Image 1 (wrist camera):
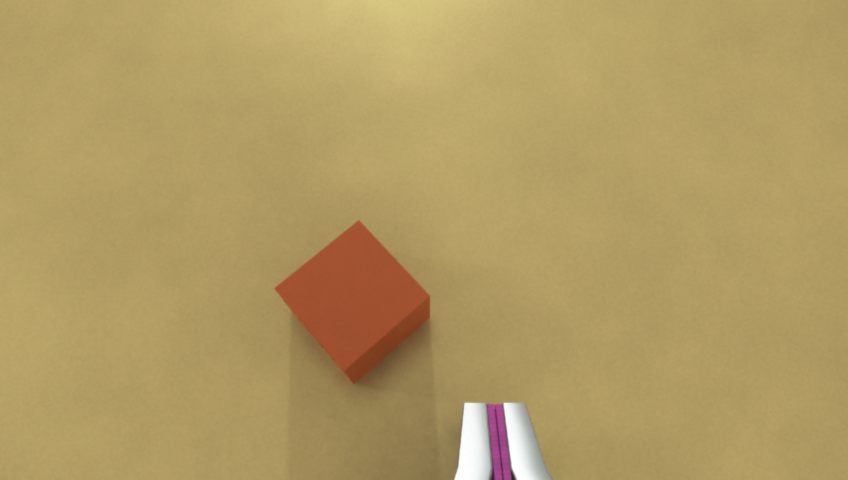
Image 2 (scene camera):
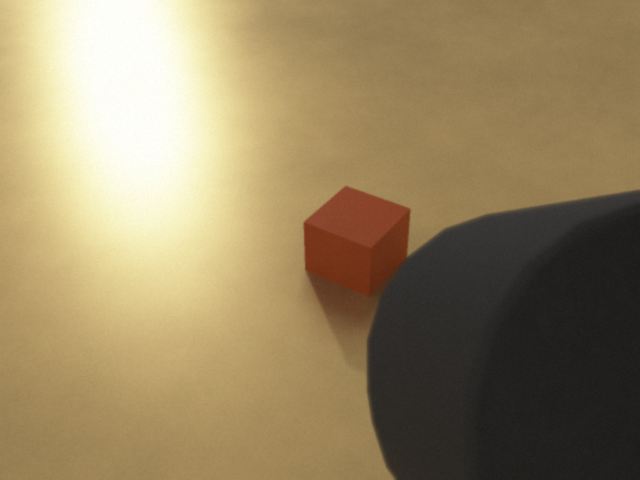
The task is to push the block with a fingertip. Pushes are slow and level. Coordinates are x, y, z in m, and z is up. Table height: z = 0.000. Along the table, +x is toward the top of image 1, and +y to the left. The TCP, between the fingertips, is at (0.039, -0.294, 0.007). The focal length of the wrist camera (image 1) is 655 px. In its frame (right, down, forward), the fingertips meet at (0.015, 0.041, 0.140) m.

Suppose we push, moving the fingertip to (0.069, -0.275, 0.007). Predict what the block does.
It slides, and turns counterclockwise by about 35° (seen from above).

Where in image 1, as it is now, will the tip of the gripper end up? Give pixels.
(405, 296)

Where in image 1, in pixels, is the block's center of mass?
(356, 303)

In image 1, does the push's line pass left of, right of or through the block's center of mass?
Right of it
